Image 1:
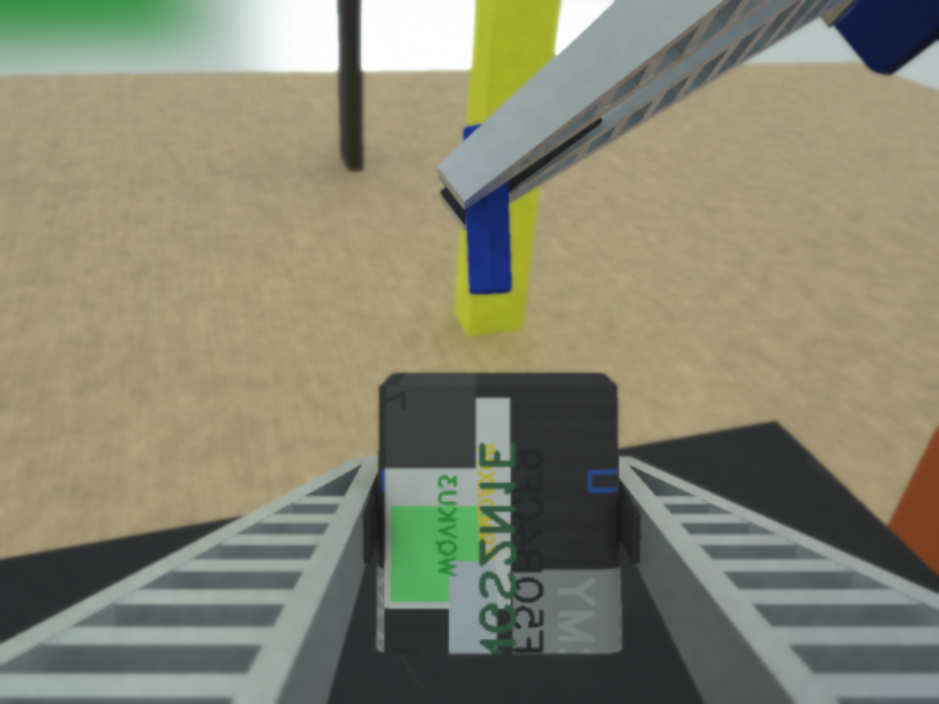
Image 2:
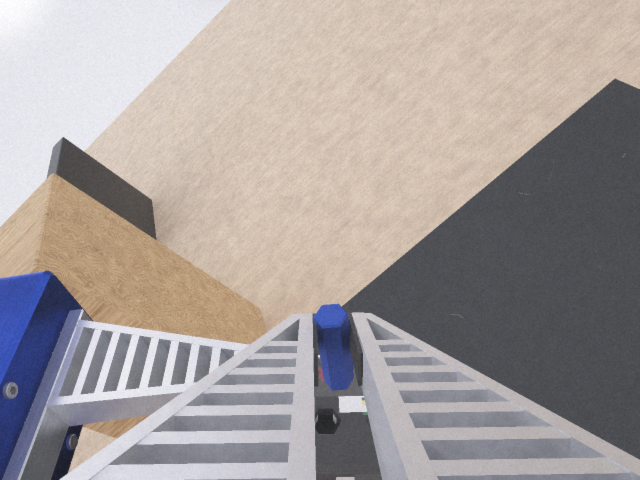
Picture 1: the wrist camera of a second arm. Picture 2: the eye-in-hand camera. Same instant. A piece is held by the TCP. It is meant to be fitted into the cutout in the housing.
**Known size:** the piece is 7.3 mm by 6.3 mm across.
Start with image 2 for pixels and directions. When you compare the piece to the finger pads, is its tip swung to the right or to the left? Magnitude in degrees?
6° right
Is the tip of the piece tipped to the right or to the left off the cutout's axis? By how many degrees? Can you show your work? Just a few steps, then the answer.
Tip at (339, 379)
20 mm back along its center line: (332, 327)
If it were straight, that would be at (341, 329)
The difference has a component of 9.7 px to the left
At about 4.7 px/mm, that's 9.7 / 4.7 = 2.1 mm
Its back end leans asin(2.1 / 20) = 6° that way, so its tip points to the right
Answer: 6° right
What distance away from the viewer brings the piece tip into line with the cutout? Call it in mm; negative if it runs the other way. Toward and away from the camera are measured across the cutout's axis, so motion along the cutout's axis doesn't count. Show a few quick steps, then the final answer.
Image 2: tip at (339, 379), cutout at (326, 420)
Image 1: tip at (490, 293), cutout at (520, 375)
Let g be the gap along the axis, d the offset away from image 2's camera, and s the offset to the right in image 2
s ≈ 2.7 mm
In image 2 it looks 9.3 mm out along the axis: 0.45 g + 0.89 d - 0.02 s = 9.3
In image 1 it looks 12.1 mm out along the axis: 1.0 g - 0.04 s = 12.1
Solving: g = 12.2 mm, d = 4.3 mm
Answer: -4.3
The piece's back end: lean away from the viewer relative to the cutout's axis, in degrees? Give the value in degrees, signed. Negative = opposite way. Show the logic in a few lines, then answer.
Tip at (339, 379)
20 mm back along its center line: (332, 327)
If it were straight, that would be at (341, 329)
The difference has a component of 2.4 px away from the viewer
At about 3.84 px/mm, that's 2.4 / 3.84 = 0.6 mm
Its back end leans asin(0.6 / 20) = 2° that way, so its tip points toward the viewer
Answer: 2
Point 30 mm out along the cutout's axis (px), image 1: (518, 169)
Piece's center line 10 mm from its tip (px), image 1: (487, 225)
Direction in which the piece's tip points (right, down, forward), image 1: [0.04, 1.00, 0.03]
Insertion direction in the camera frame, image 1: [0.00, 1.00, -0.07]
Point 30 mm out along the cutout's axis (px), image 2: (328, 352)
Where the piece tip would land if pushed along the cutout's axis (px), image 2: (337, 404)
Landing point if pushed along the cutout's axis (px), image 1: (490, 376)
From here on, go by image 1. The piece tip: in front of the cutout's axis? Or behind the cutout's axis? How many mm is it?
2.8 mm behind
